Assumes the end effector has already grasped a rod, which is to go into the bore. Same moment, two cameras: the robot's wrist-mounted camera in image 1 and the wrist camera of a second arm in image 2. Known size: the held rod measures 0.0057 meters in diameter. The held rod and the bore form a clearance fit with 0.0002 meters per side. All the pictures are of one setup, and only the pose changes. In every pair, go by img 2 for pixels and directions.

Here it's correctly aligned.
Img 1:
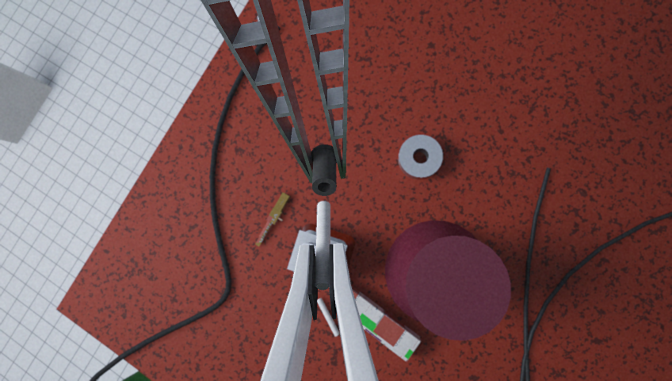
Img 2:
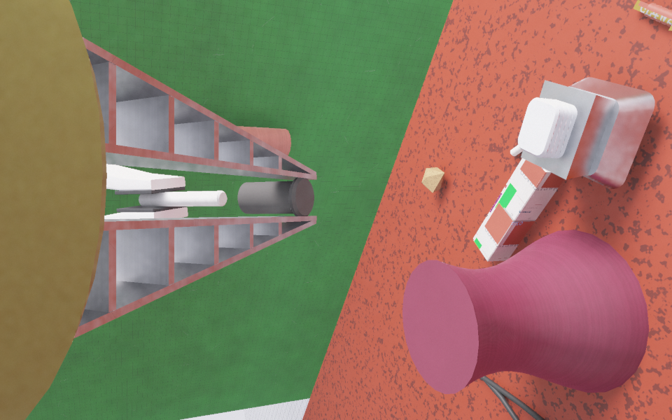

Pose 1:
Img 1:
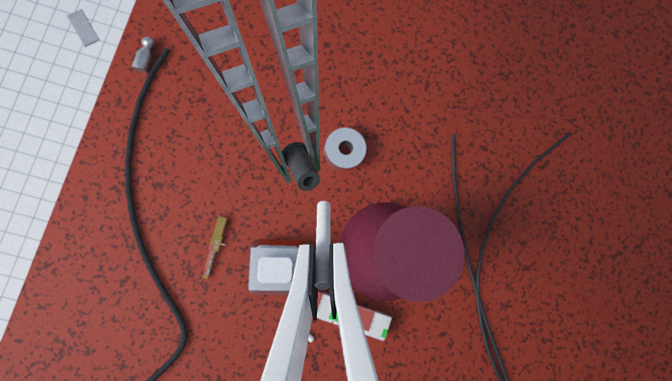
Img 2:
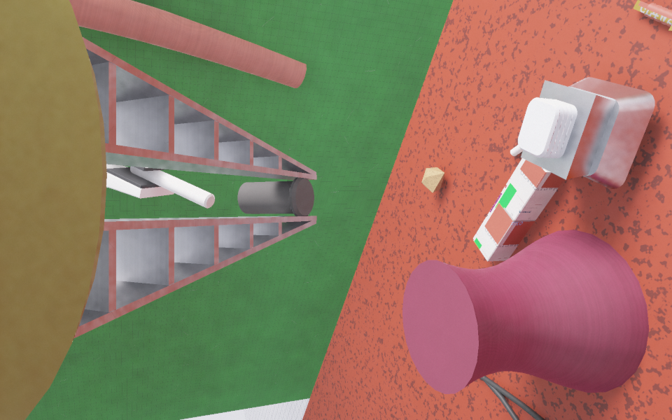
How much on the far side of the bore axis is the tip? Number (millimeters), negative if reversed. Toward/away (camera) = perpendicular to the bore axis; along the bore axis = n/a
0.1
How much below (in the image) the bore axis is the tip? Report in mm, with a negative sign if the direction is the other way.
1.1
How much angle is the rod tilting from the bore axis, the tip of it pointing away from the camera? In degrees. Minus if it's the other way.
1.5
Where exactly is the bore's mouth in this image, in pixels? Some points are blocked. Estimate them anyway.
x=247, y=198
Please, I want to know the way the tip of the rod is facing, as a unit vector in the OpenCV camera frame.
[0.85, 0.35, -0.40]

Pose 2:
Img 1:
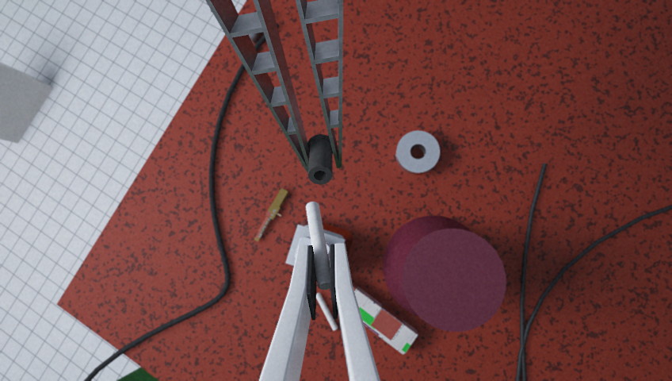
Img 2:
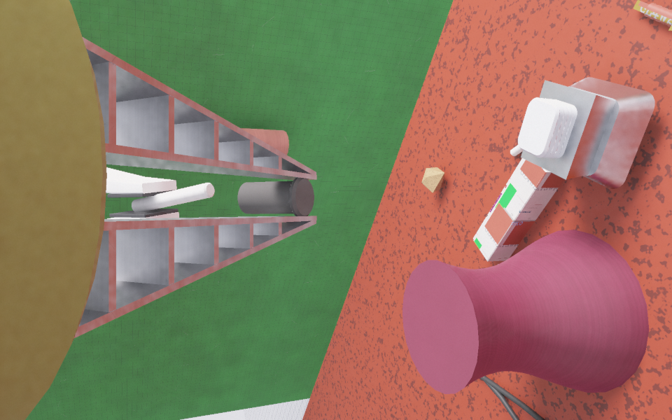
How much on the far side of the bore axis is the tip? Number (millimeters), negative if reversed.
1.1
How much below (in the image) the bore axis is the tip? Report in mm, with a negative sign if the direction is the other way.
-3.4
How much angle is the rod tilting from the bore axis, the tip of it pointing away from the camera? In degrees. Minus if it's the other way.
-1.3
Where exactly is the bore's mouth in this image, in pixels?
x=247, y=198
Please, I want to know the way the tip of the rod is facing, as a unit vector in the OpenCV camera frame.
[0.87, -0.15, -0.48]

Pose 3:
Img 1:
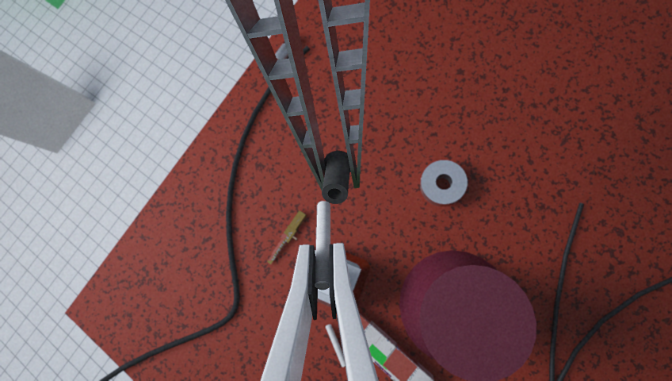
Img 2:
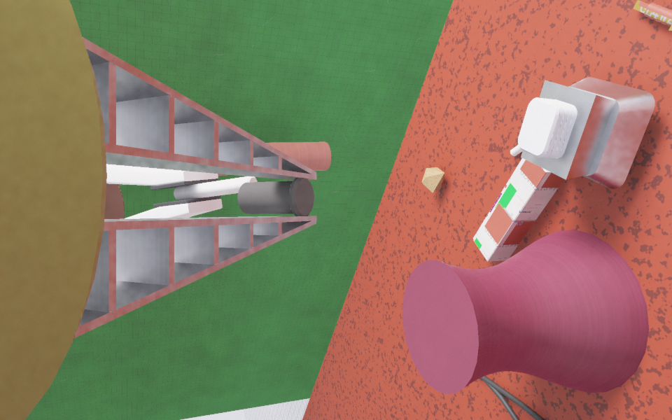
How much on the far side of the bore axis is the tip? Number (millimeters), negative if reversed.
5.1
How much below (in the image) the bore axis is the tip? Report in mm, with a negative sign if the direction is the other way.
-5.4
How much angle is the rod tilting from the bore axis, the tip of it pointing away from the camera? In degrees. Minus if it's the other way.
-5.2
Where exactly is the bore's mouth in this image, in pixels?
x=247, y=198
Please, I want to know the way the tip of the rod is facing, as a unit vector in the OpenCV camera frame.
[0.84, -0.08, -0.54]

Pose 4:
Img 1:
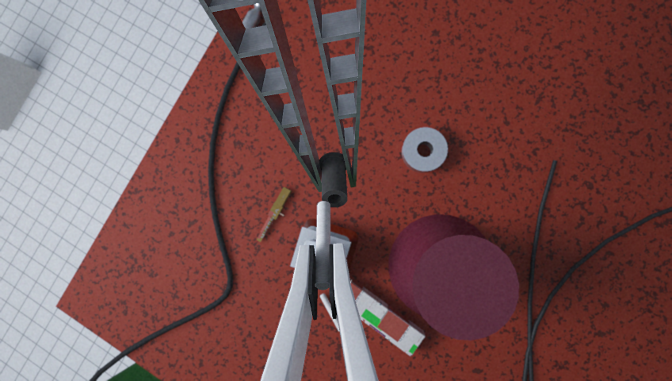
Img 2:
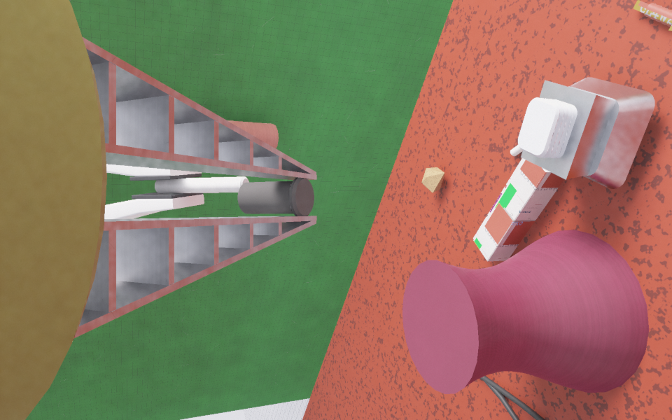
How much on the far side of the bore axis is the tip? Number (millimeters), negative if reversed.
1.2
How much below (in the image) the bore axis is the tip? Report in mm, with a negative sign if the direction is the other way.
-5.0
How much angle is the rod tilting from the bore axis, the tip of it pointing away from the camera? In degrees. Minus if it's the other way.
2.8
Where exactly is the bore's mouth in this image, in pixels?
x=247, y=198
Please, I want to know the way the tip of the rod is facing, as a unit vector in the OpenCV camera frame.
[0.91, 0.00, -0.41]

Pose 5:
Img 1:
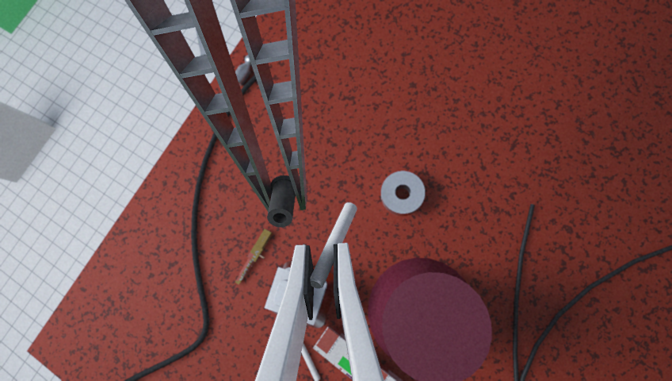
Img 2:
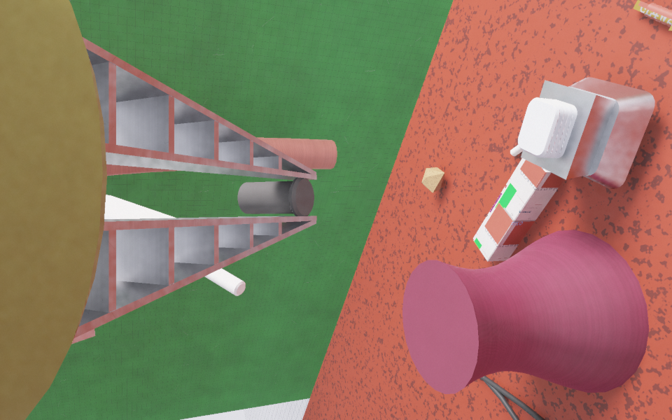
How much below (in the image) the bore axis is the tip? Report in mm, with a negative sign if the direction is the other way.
32.9
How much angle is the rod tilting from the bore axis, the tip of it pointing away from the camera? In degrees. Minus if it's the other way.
-1.2
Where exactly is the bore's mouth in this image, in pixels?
x=247, y=198
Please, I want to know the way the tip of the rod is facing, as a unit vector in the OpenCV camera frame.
[0.81, 0.36, -0.47]
